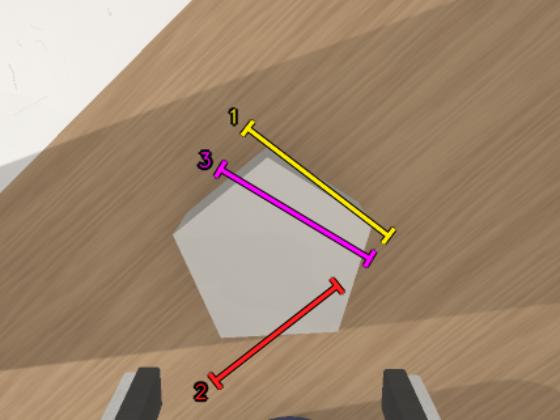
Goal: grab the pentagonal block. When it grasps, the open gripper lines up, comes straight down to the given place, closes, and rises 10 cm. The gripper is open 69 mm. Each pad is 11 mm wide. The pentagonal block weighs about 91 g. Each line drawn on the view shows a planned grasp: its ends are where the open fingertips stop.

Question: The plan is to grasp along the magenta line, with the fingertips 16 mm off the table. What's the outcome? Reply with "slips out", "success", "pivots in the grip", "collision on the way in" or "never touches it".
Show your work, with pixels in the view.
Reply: Open fingertips: (220, 169) and (369, 258)
Way in: clear.
The fingers overlap it by 13 mm from their tips.
Width at the pads: 58 mm
Once gripped, the pads press on it about 20° from head-on.
Weight: about 91 g
Center of mass: (274, 245), 16 mm horizontally from the middle of where it's gripped
The pads can hold that.
Answer: success
